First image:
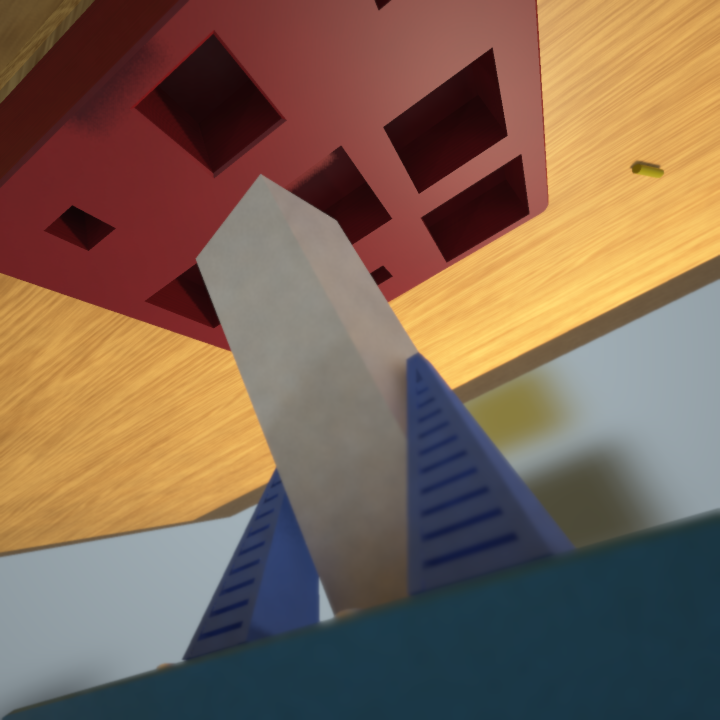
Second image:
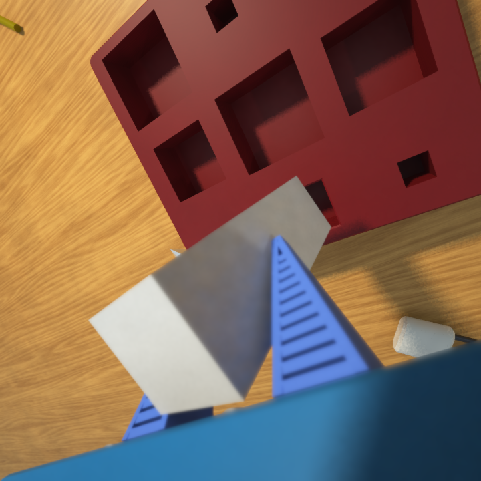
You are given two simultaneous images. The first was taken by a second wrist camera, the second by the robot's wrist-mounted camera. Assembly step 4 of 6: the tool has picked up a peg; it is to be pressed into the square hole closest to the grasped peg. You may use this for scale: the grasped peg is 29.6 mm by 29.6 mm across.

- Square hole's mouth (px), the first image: (213, 115)
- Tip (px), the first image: (269, 238)
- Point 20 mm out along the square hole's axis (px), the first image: (228, 159)
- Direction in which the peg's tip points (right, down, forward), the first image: [-0.43, -0.80, 0.42]
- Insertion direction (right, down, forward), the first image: [-0.34, -0.86, 0.38]
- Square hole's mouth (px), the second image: (307, 211)
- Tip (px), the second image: (289, 216)
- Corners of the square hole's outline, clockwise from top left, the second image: (276, 199), (321, 180), (339, 224), (295, 240)
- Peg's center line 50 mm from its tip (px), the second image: (248, 259)
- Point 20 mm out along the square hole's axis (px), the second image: (303, 220)
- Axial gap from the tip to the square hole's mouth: 44.8 mm
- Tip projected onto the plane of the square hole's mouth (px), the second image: (302, 199)
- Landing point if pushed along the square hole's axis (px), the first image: (234, 135)
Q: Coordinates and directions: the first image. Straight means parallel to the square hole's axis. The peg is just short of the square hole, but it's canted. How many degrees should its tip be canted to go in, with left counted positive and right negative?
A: -6°
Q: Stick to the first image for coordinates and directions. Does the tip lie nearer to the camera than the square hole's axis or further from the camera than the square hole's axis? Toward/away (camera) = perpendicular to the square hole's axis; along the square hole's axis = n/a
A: Further
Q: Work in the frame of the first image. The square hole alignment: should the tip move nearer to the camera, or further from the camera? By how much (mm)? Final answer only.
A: Nearer, 8.2 mm
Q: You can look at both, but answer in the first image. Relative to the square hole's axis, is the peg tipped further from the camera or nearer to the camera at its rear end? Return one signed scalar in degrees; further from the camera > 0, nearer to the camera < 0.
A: -3
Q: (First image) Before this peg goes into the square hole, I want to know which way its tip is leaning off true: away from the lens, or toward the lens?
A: Away from the lens
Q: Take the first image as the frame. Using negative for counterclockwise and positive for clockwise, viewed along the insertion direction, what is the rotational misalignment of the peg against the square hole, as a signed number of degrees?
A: -11°
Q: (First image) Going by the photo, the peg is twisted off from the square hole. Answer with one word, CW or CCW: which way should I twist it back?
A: CW
